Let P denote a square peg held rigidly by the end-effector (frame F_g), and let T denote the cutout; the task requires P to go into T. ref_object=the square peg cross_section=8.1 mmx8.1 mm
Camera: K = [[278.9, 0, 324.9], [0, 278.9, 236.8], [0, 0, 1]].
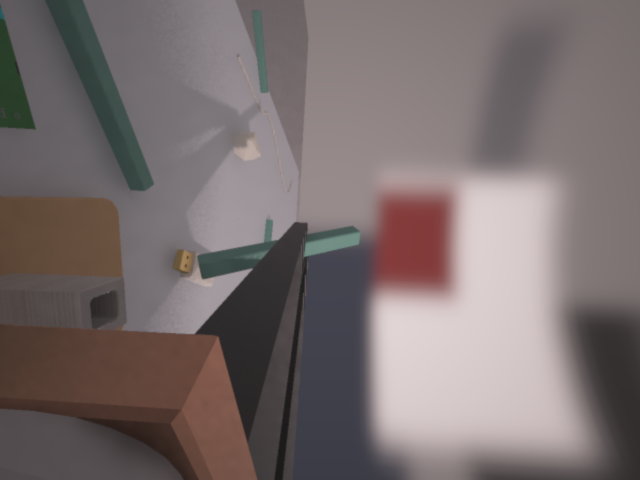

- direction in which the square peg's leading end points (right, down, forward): [-0.88, 0.18, -0.44]
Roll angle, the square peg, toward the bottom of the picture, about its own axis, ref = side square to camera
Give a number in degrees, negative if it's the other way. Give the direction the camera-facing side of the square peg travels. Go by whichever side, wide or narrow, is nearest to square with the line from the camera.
33
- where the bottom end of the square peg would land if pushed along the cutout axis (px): x=188, y=266
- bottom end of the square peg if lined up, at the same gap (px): x=122, y=310
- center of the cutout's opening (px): x=105, y=309
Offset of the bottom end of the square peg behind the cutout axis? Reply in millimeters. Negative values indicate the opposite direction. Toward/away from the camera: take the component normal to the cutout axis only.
37.6
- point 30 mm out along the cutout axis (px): x=216, y=314
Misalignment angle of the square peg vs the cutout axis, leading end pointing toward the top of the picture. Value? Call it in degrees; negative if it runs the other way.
-17
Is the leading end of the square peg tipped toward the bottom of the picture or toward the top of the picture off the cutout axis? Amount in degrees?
17° down
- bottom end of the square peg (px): x=199, y=267
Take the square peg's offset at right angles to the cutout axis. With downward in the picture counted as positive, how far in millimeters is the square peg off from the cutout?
-14.4 mm
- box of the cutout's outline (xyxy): [90, 289, 119, 331]
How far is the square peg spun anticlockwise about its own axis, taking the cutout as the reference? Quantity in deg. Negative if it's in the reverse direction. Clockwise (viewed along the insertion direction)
22
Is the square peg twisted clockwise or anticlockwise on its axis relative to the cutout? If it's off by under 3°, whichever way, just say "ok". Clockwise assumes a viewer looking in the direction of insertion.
anticlockwise
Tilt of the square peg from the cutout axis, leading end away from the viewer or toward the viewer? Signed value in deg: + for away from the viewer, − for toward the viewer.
-27
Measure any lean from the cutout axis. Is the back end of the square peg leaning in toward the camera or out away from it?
away
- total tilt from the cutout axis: 32°
